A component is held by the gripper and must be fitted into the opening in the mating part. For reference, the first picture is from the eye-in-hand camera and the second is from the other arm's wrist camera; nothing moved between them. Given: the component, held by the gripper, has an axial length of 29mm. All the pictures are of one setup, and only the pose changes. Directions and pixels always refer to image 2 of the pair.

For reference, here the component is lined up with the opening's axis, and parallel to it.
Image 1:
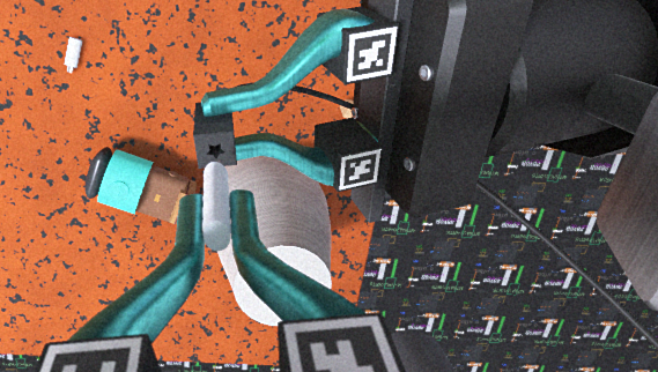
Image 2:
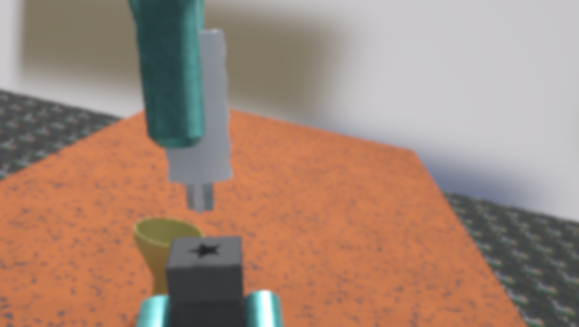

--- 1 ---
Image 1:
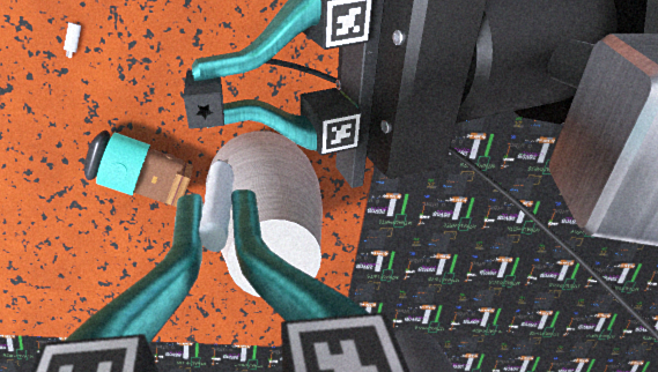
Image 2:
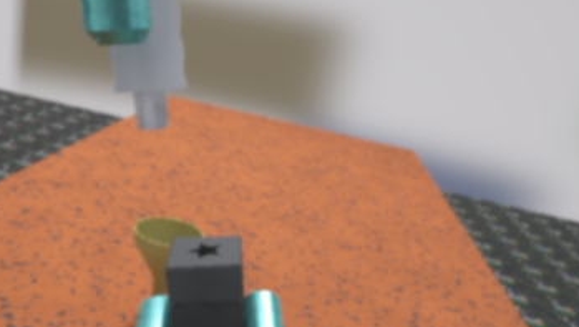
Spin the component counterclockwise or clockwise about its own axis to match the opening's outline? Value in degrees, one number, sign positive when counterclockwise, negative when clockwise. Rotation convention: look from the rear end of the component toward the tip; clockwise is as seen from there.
0

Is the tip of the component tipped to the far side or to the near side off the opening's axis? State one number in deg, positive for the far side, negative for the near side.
-7

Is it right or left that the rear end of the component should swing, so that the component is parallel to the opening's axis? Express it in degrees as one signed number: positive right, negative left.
0

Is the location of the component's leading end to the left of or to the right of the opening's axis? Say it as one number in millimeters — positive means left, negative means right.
6.5

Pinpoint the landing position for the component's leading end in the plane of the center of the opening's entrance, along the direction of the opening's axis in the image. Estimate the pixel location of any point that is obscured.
(169, 265)

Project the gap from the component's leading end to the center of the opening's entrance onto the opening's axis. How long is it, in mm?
23.4 mm

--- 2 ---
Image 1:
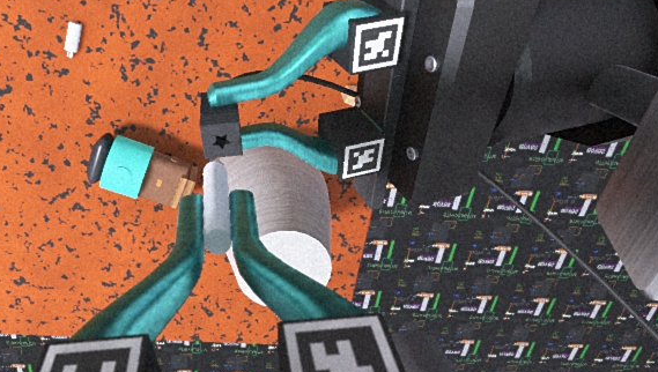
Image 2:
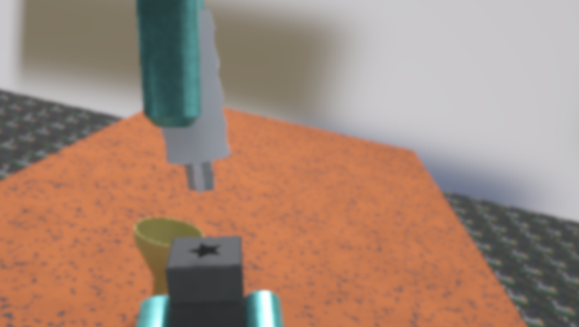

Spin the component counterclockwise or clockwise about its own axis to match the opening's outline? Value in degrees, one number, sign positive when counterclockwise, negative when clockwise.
0

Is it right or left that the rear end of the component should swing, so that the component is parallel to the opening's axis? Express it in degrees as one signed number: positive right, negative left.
4

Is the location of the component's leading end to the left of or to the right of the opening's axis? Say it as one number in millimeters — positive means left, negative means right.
-0.4

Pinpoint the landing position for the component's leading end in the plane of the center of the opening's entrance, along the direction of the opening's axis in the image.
(207, 244)

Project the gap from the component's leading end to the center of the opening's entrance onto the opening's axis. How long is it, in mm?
10.7 mm
